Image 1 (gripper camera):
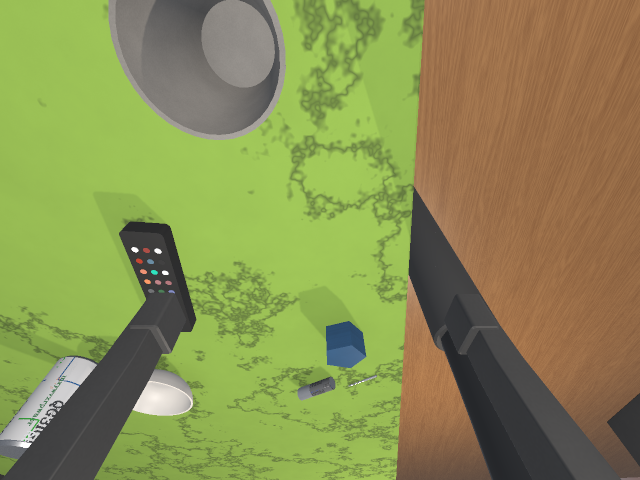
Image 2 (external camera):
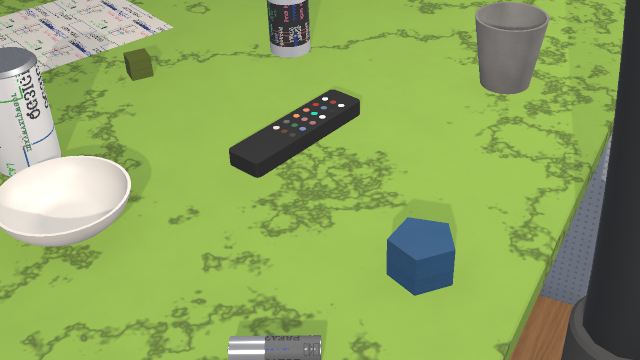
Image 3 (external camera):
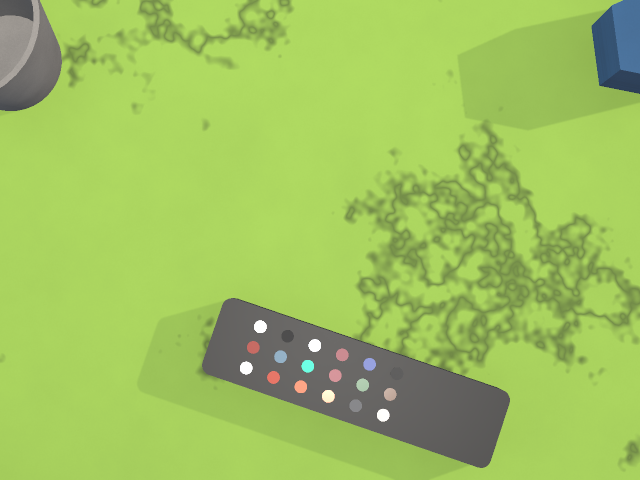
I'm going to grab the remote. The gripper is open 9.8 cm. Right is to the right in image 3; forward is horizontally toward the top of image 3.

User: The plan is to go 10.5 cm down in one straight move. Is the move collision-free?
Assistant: Yes.
